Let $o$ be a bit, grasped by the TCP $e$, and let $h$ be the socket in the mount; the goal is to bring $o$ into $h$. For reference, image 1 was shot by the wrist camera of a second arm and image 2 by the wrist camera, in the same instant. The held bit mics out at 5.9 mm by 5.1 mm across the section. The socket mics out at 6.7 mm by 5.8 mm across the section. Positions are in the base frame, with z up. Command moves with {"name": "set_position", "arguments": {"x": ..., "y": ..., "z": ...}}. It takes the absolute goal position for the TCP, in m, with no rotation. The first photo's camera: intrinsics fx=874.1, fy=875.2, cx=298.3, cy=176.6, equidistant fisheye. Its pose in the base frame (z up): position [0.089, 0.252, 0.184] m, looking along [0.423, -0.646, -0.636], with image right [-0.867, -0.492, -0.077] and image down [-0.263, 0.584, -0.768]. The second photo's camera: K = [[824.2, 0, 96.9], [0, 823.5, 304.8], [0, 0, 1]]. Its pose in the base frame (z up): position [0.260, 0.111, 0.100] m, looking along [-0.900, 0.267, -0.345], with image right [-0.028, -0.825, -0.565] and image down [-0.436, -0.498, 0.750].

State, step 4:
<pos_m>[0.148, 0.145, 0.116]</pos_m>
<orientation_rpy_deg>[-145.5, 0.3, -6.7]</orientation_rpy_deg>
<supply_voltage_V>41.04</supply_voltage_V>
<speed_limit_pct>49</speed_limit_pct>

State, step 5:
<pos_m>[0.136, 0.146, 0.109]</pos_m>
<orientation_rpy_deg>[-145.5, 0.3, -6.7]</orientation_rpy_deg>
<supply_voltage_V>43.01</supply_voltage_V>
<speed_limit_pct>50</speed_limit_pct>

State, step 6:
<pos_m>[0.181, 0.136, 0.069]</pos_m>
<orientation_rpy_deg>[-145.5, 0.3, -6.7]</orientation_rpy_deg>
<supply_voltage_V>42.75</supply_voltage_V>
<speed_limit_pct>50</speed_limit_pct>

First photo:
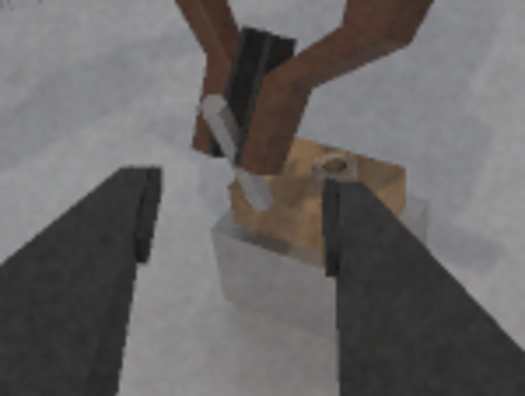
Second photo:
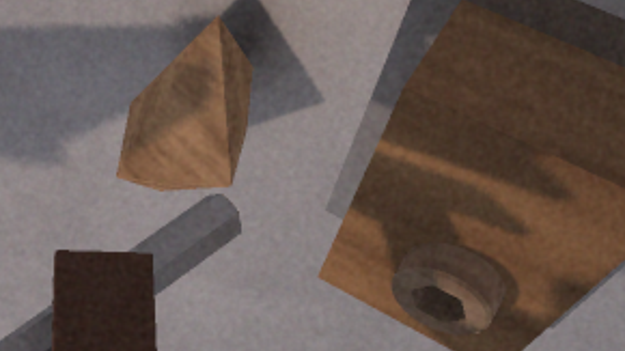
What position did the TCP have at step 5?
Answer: [0.136, 0.146, 0.109]

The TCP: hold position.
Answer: {"name": "set_position", "arguments": {"x": 0.181, "y": 0.136, "z": 0.069}}
